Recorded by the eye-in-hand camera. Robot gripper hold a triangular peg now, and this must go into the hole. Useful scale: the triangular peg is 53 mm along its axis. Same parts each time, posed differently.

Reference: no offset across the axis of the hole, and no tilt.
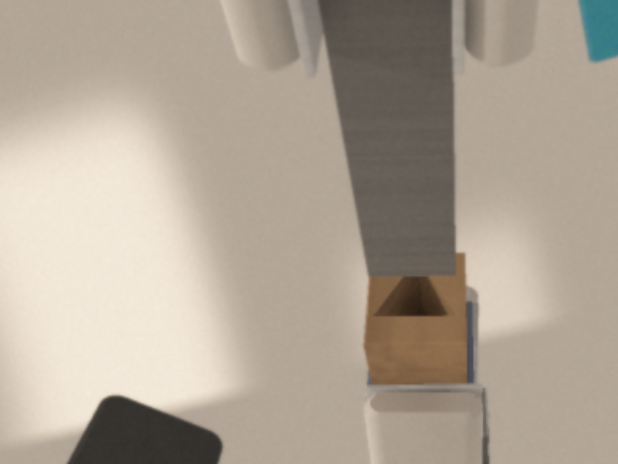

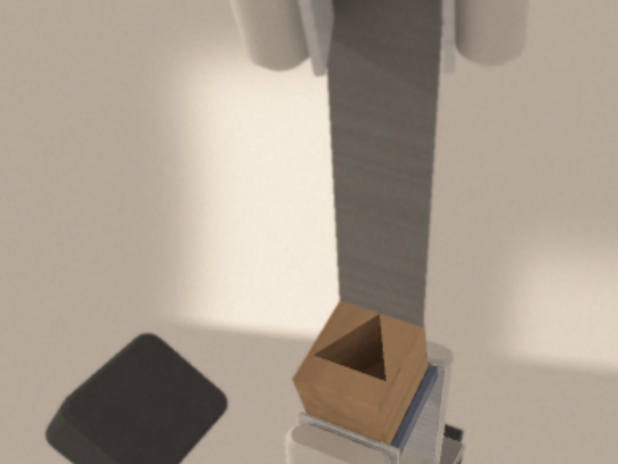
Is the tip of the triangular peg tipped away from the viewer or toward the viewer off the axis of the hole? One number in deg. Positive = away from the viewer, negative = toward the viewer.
-10
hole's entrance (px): [359, 349]

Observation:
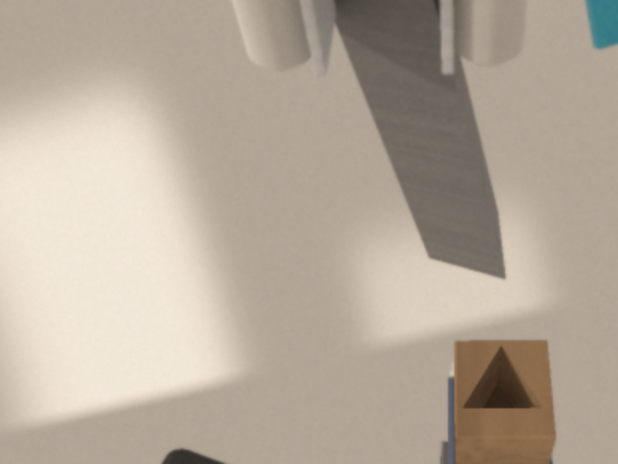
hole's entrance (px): [503, 386]

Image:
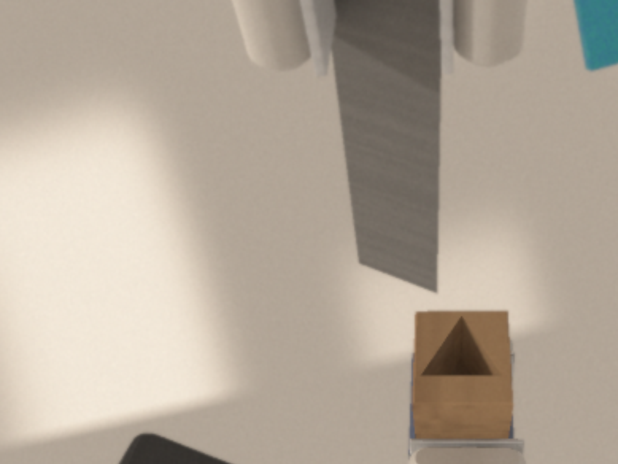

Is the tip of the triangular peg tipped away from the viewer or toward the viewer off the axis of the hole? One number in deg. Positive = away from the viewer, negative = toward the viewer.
-1
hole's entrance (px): [462, 354]

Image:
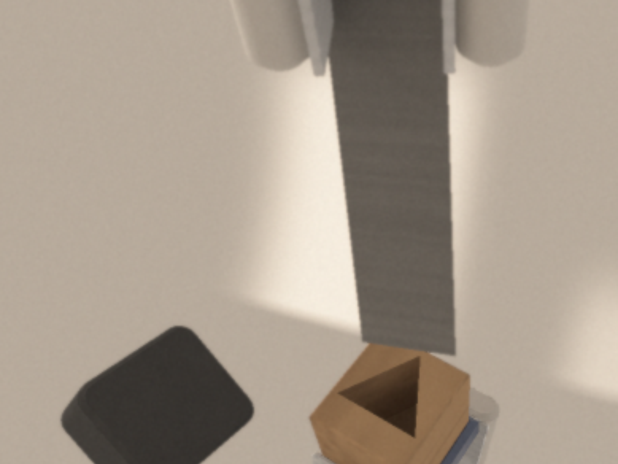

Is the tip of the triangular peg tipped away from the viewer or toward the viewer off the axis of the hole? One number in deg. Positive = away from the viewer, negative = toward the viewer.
-21
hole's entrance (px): [390, 394]

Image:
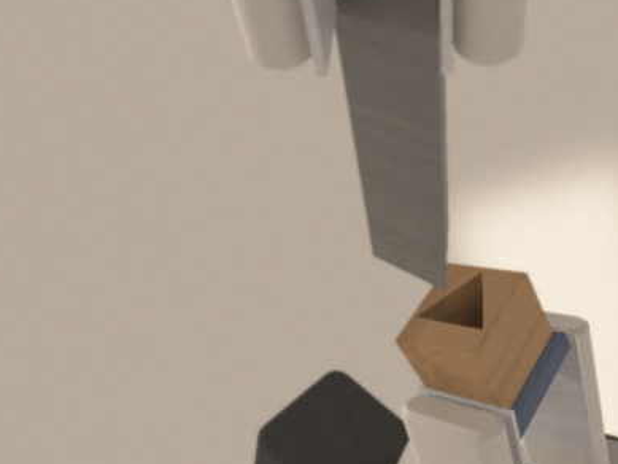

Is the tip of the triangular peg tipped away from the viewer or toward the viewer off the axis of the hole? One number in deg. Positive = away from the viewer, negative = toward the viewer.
+18
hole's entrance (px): [459, 305]

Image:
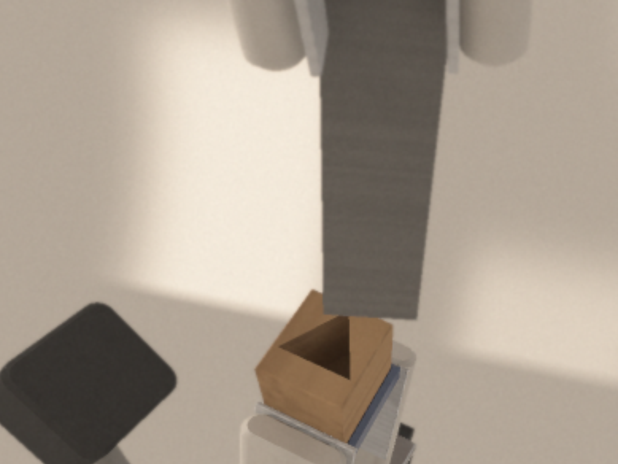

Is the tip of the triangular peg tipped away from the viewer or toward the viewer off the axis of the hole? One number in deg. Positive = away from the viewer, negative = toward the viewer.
-13
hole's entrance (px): [325, 345]

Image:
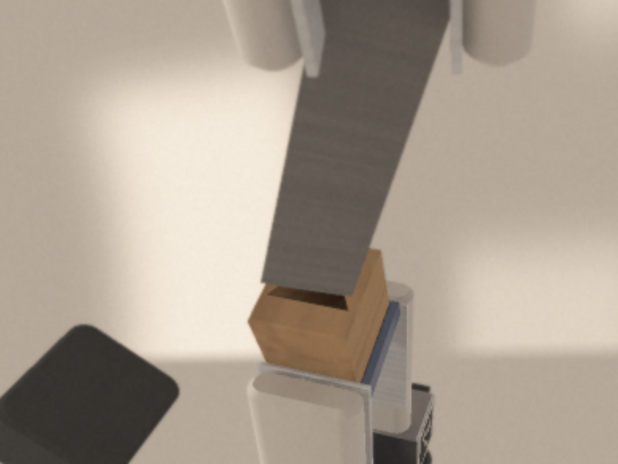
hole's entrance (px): [315, 283]
